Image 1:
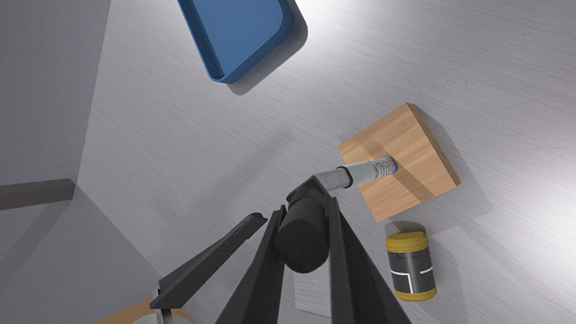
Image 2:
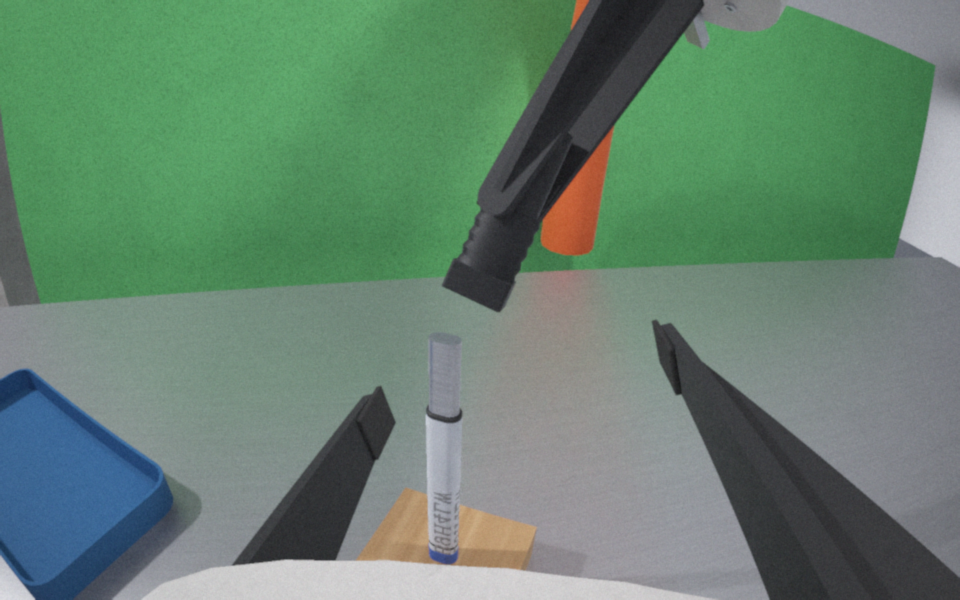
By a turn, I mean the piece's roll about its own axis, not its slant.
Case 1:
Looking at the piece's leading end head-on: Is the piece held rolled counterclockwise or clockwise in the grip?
clockwise
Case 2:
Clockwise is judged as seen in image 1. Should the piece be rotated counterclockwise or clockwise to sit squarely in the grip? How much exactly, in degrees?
23° clockwise
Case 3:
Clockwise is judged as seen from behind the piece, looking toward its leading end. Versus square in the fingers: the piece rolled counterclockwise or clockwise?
counterclockwise
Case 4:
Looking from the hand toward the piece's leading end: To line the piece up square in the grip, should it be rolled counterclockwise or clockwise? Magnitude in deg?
23° clockwise
